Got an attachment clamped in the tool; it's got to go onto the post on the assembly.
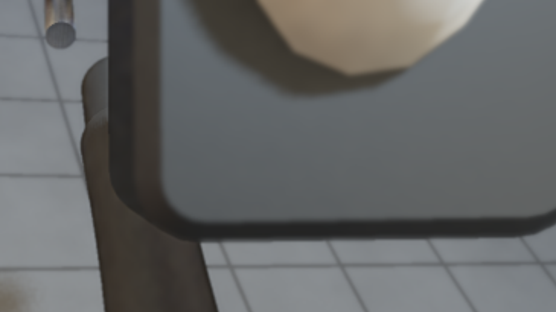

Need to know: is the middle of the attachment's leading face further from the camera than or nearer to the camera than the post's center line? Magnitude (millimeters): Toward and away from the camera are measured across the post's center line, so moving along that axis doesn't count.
Further, 3.9 mm
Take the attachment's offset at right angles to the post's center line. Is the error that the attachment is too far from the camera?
Yes
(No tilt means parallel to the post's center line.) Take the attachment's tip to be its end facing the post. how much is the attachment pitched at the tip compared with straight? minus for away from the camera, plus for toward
-6.6°
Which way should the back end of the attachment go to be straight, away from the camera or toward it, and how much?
Away from the camera, 6.6 degrees.
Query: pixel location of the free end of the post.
(60, 36)
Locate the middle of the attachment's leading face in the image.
(117, 86)
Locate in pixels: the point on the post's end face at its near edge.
(58, 22)
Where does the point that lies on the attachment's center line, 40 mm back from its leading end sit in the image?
(149, 257)
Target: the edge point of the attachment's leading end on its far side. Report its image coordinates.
(120, 118)
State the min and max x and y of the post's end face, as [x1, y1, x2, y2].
[44, 22, 76, 49]
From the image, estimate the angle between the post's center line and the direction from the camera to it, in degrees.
31.4 degrees
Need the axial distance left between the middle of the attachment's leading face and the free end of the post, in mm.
10.2 mm
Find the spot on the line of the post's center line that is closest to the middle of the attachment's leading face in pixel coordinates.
(63, 72)
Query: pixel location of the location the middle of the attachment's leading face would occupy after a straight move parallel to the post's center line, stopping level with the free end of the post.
(112, 50)
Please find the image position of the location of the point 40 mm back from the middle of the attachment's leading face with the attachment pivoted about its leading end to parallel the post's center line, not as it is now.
(148, 286)
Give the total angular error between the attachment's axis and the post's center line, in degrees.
6.6 degrees
